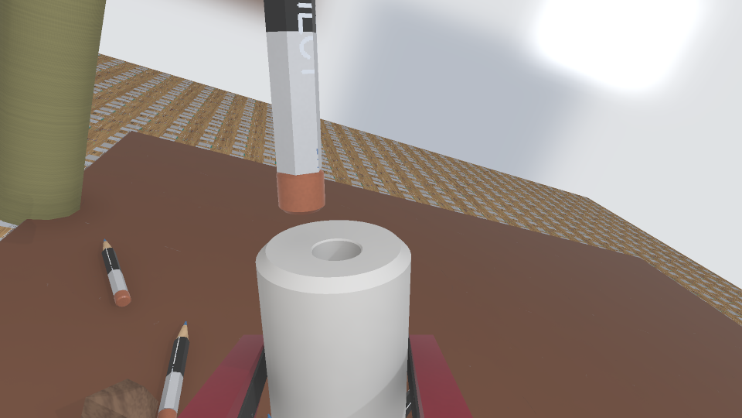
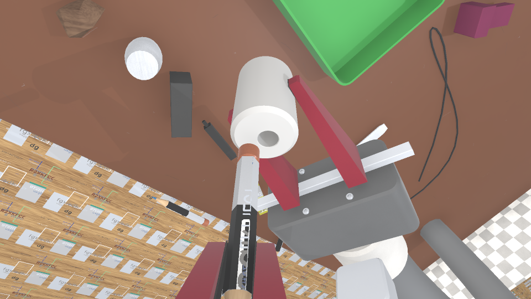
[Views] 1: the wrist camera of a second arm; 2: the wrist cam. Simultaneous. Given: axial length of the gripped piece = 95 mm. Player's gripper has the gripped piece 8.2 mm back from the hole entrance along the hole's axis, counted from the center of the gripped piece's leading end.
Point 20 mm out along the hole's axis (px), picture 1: x=333, y=164

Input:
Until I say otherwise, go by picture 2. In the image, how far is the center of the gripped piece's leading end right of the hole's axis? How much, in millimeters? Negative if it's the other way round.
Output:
-9.6
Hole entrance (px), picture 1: x=336, y=249
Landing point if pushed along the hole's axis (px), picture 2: x=250, y=139
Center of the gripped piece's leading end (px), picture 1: x=302, y=208
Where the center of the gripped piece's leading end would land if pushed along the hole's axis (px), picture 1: x=304, y=240
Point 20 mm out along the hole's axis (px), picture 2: x=267, y=166
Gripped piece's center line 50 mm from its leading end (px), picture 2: x=242, y=236
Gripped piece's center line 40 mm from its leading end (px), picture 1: x=291, y=22
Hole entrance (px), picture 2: x=267, y=139
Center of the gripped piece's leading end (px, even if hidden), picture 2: x=249, y=149
